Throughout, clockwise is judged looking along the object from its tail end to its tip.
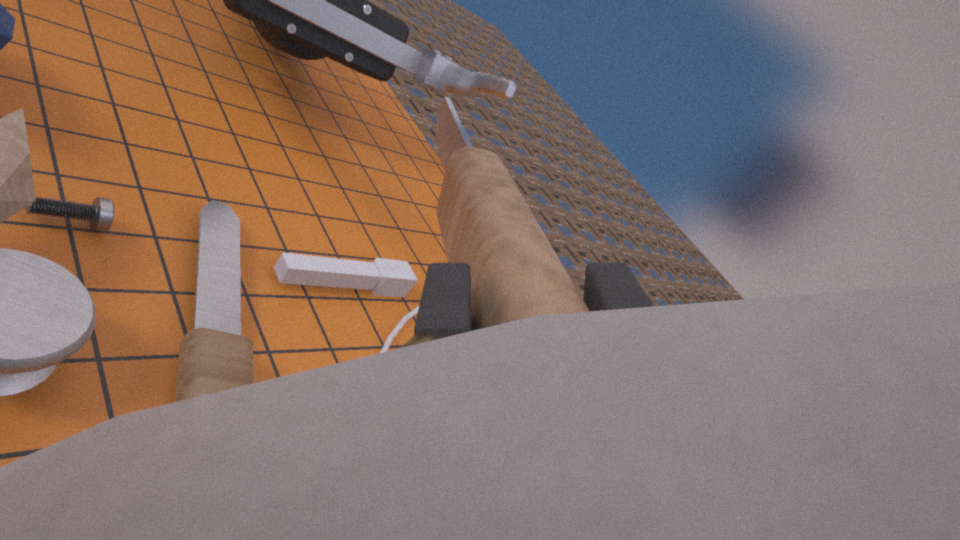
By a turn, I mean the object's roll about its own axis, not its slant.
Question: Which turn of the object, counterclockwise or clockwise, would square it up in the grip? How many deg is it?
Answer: 14.0 degrees counterclockwise
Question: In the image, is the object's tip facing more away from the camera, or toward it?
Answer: Away
